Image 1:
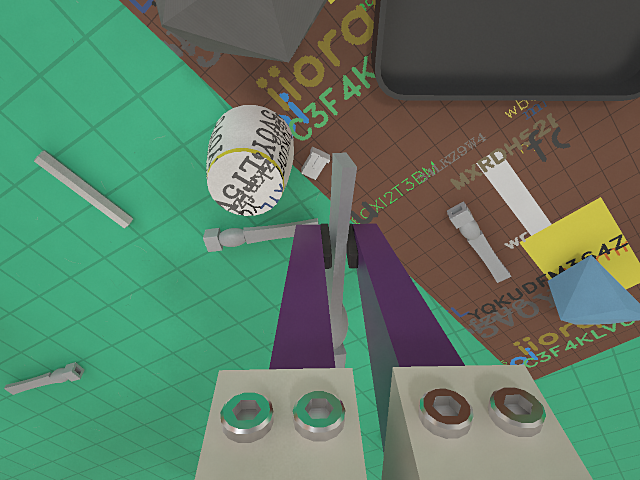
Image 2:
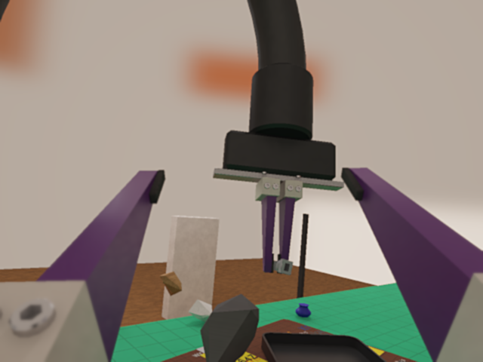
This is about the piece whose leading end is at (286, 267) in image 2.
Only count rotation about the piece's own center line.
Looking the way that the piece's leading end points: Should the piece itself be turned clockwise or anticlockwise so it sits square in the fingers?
clockwise

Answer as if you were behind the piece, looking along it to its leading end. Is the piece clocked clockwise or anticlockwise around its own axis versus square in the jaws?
anticlockwise

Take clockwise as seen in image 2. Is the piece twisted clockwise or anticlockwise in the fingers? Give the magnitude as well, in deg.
clockwise, 10.5°

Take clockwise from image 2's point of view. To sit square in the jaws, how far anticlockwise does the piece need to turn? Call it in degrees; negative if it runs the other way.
10.5
